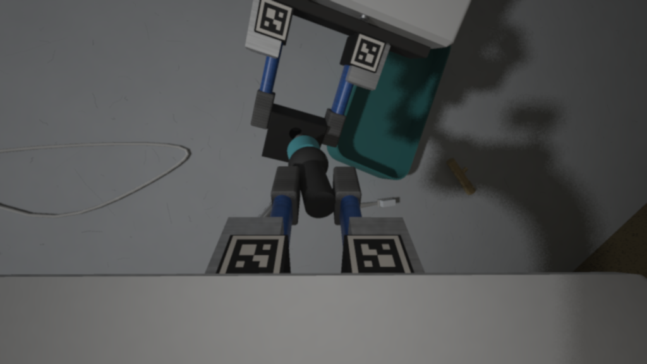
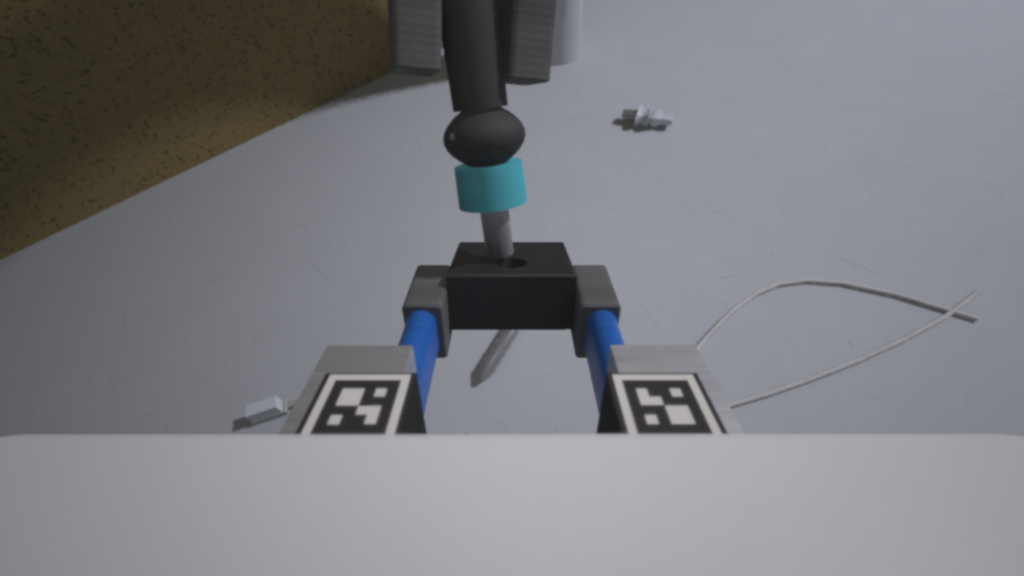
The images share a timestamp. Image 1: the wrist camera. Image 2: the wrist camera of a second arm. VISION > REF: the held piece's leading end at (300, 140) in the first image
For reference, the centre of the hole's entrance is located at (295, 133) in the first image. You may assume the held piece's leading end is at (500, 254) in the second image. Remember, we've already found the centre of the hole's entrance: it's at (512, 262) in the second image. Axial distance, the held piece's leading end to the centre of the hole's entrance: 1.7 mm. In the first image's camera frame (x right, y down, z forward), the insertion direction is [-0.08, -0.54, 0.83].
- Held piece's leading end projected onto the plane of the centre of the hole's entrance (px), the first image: (300, 139)
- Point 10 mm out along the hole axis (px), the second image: (512, 228)
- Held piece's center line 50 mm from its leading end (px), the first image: (314, 184)
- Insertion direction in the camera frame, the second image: [0.00, 0.92, 0.39]
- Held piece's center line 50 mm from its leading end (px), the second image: (473, 58)
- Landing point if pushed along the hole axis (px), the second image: (500, 259)
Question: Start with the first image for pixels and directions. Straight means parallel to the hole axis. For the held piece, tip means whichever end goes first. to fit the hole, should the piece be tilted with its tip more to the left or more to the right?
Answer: right
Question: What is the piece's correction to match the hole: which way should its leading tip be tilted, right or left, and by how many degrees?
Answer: Right, 7 degrees
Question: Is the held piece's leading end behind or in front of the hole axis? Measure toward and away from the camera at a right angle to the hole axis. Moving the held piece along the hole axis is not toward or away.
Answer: Behind
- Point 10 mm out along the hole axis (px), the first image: (295, 140)
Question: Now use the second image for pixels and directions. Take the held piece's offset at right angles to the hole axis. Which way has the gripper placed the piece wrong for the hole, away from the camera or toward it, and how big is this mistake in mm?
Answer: Away from the camera, 3 mm.
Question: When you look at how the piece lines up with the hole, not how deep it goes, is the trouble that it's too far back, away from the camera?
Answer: Yes
